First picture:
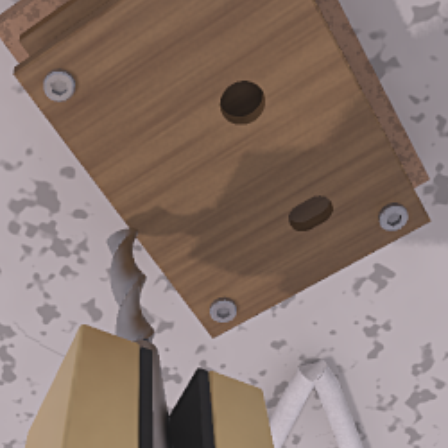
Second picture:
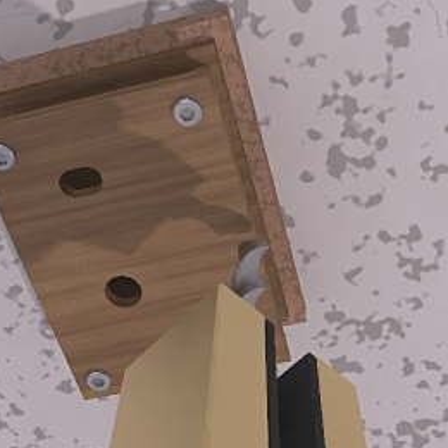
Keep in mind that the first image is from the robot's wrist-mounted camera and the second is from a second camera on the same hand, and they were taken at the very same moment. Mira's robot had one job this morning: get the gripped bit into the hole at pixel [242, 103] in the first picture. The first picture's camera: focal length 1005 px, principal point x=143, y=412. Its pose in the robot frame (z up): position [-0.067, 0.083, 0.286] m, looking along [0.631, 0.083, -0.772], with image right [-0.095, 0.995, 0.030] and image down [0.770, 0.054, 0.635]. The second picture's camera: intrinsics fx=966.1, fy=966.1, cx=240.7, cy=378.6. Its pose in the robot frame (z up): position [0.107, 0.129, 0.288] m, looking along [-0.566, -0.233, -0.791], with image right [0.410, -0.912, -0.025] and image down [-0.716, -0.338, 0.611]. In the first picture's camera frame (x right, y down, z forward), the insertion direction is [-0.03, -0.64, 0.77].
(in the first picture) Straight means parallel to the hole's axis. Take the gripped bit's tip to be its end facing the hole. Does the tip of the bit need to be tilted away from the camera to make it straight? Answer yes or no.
yes
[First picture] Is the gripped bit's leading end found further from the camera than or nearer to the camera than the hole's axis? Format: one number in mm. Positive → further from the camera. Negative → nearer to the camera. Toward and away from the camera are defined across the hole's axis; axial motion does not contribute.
19
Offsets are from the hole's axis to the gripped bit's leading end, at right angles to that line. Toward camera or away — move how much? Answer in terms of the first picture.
19 mm toward the camera.
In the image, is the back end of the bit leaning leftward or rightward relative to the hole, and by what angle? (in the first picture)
Rightward, 3°
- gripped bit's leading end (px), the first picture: x=122, y=236
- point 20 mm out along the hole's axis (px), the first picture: x=256, y=155
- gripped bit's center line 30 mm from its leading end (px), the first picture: x=136, y=336
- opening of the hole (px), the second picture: x=123, y=292
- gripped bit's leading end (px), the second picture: x=253, y=246
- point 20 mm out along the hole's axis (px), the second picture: x=110, y=349
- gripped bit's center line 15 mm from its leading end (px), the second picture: x=248, y=286
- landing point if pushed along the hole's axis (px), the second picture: x=254, y=232
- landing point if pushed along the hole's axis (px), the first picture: x=122, y=221
